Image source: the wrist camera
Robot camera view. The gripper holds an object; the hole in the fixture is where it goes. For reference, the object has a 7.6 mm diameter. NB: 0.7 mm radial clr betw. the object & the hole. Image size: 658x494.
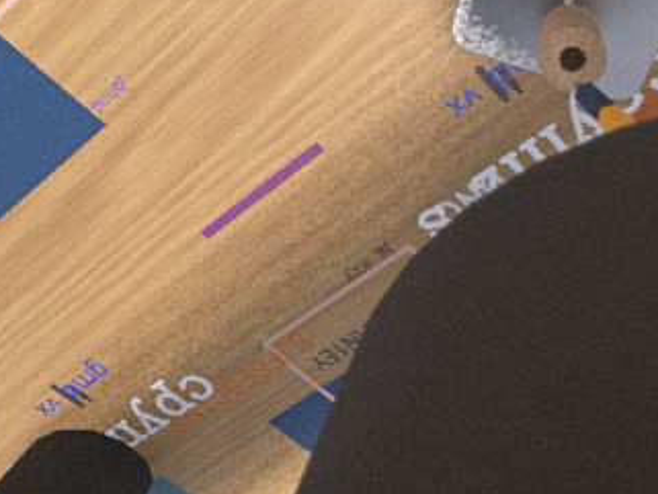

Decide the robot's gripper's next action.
Swing the object's back end 11° left and 12° away from the camera, pivoting on its leading end. Shift the object 0.6 mm left and 7.0 mm towards the camera. Then slide it straight in.
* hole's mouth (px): [572, 59]
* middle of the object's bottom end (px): [575, 83]
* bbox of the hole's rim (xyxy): [559, 47, 585, 72]
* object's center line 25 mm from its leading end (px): [592, 99]
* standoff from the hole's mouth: 3.6 mm
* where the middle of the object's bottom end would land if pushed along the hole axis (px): [575, 78]
